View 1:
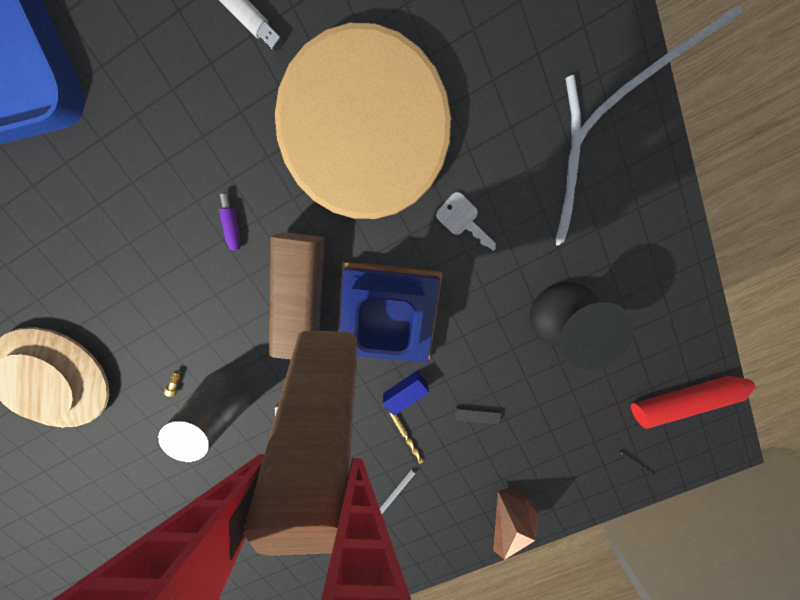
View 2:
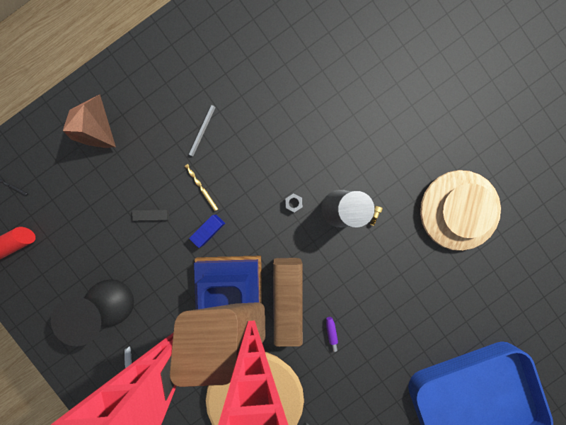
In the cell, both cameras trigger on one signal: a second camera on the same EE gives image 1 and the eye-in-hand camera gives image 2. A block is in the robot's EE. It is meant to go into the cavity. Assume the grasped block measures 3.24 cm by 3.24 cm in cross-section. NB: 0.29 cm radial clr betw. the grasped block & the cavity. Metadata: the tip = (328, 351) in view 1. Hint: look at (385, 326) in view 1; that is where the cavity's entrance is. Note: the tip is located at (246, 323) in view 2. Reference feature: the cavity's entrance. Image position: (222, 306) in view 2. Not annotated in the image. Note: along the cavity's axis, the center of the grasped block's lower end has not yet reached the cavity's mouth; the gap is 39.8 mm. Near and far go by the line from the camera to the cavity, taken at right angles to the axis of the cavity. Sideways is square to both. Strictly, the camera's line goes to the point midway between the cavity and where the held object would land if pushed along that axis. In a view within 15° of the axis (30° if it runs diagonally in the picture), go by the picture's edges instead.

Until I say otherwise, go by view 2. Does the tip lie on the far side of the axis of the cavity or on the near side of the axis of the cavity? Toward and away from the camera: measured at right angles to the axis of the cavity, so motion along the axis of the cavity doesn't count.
Near side
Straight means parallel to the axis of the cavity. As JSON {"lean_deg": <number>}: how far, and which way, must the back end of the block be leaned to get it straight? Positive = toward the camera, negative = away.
{"lean_deg": -18}
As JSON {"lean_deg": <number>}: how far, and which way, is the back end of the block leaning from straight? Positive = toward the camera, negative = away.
{"lean_deg": 18}
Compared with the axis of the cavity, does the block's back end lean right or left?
Left
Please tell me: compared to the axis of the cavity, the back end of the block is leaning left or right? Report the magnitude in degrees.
Left, 13°
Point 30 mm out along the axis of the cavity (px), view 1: (383, 345)
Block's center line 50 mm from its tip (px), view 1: (314, 434)
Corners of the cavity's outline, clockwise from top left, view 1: (359, 298), (415, 303), (409, 353), (355, 349)
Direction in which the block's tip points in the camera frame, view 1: [-0.05, -0.63, 0.77]
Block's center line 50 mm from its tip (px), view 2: (228, 332)
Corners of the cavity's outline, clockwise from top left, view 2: (202, 288), (239, 287), (241, 323), (204, 324)
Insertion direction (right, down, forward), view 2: [-0.01, -0.03, 1.00]
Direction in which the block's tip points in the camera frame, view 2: [0.08, 0.34, 0.94]
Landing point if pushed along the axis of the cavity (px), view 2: (252, 303)
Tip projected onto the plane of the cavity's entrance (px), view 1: (340, 325)
